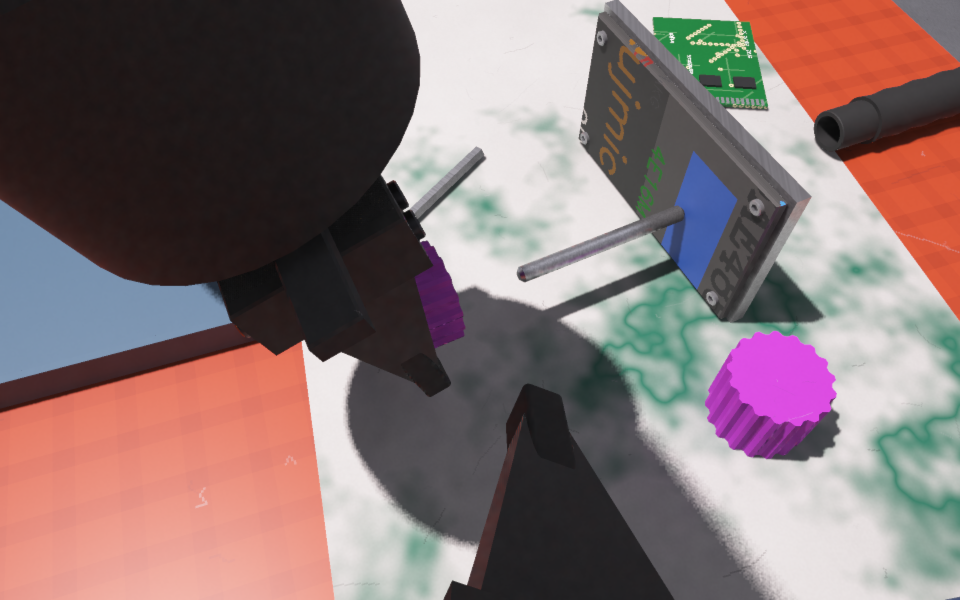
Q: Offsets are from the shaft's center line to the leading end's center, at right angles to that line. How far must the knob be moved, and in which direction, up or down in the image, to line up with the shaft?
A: 4.3 mm down
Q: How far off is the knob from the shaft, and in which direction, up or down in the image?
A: 4.3 mm up
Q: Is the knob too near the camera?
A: Yes
